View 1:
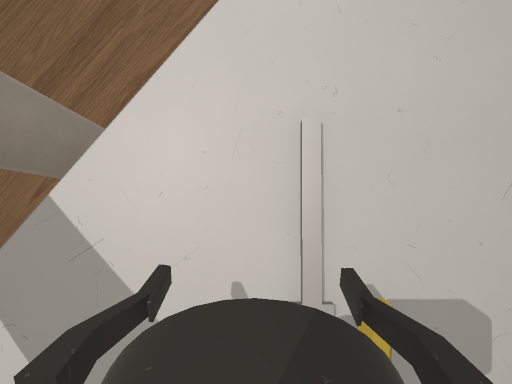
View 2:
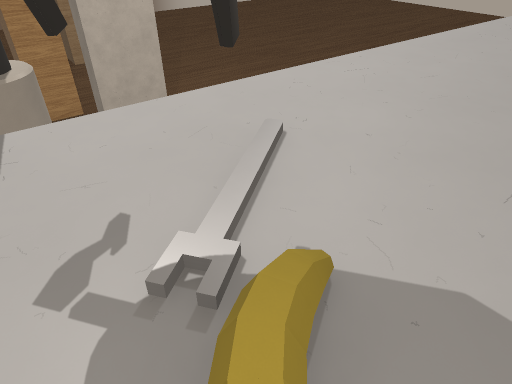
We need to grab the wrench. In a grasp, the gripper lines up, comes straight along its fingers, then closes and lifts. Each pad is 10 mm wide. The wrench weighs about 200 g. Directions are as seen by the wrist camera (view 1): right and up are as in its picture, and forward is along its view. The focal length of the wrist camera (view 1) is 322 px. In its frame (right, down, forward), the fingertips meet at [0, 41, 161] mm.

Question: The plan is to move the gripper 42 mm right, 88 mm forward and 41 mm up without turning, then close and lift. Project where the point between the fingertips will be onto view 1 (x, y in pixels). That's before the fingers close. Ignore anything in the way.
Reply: [309, 192]

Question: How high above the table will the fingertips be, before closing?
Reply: 6 mm

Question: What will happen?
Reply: It's held firmly, and lifts cleanly.
